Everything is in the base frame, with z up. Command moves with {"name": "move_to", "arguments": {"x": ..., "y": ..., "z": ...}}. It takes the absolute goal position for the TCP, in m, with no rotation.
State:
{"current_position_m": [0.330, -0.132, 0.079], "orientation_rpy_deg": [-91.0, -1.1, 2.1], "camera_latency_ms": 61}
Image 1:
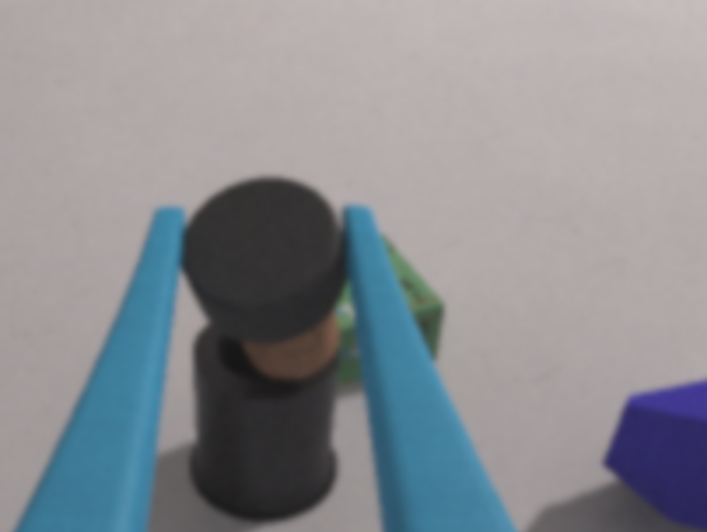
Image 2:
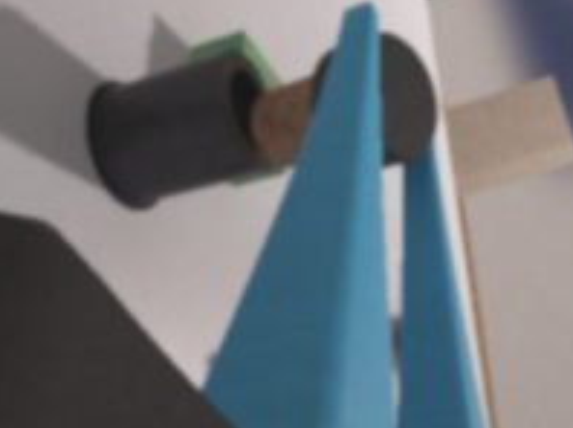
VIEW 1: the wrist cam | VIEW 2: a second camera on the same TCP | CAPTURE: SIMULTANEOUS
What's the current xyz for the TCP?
[0.330, -0.132, 0.079]

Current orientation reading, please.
[-91.0, -1.1, 2.1]
